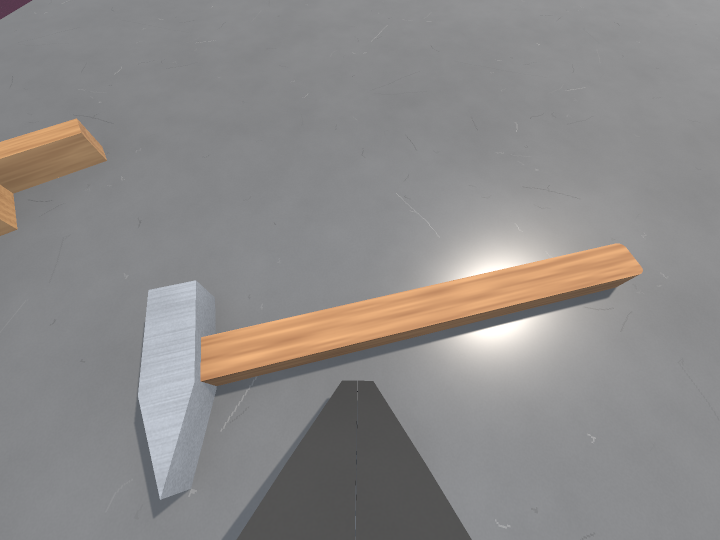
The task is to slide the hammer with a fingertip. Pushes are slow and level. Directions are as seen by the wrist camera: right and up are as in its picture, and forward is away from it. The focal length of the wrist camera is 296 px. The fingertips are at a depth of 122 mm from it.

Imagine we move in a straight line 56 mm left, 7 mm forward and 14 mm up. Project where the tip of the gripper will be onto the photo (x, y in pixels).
(228, 357)

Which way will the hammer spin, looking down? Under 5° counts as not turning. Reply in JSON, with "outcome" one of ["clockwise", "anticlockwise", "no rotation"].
{"outcome": "anticlockwise"}

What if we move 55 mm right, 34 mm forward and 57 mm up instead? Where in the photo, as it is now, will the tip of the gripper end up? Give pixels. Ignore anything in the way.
(461, 261)

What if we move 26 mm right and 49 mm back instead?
(459, 479)

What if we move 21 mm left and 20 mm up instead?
(306, 347)

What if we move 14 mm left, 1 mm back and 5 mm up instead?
(322, 386)

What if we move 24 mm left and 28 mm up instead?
(299, 327)
